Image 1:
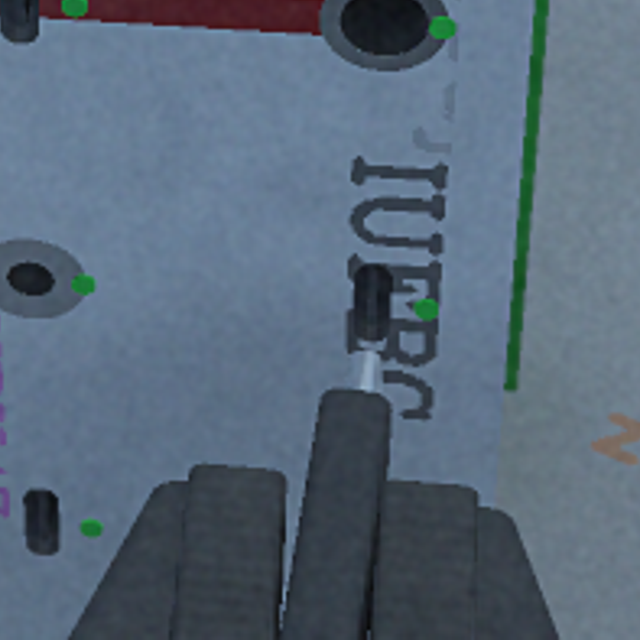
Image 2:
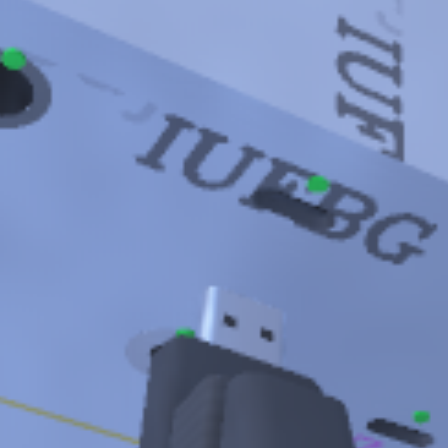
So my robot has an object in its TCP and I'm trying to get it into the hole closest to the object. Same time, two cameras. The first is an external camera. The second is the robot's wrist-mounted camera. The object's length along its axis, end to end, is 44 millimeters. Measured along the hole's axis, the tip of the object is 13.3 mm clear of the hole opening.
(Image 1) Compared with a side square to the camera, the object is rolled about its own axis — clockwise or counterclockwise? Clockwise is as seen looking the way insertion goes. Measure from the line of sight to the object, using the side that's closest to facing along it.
Counterclockwise

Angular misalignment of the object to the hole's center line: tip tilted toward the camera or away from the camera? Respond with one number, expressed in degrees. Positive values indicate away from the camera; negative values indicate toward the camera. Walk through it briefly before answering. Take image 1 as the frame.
If it were straight, the object would be seen about 47° from end-on
It's seen about 47° from end-on
Its back end leans 47 - 47 = 0°
So: 0

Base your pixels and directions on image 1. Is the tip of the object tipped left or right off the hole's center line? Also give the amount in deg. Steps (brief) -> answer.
Tip at (365, 385)
20 mm back along its center line: (332, 588)
If it were straight, that would be at (350, 591)
The difference has a component of 18.2 px left
At about 14.03 px/mm, that's 18.2 / 14.03 = 1.3 mm
Its back end leans asin(1.3 / 20) = 4° that way, so its tip points right
So: 4° right

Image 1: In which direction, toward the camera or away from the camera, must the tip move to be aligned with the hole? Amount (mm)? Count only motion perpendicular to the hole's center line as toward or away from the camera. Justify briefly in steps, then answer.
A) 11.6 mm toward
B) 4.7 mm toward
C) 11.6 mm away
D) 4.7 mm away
Image 1: tip at (365, 385), hole at (372, 303)
Image 2: tip at (244, 303), hole at (294, 209)
Let g be the gap along the axis, d the offset away from image 1's camera, and s the offset to the right in image 1
s ≈ -0.1 mm
In image 1 it looks 6.3 mm out along the axis: 0.72 g + 0.7 d = 6.3
In image 2 it looks -4.1 mm across the axis (right is positive): 0.87 d + 0.49 s = -4.1
Solving: g = 13.3 mm, d = -4.7 mm
So: D
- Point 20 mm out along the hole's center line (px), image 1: (359, 493)
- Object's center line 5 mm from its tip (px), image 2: (240, 350)
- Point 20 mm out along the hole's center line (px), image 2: (288, 380)
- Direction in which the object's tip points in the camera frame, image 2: [0.02, -0.83, 0.56]
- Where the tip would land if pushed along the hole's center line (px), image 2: (251, 192)
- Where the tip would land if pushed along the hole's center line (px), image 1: (373, 262)
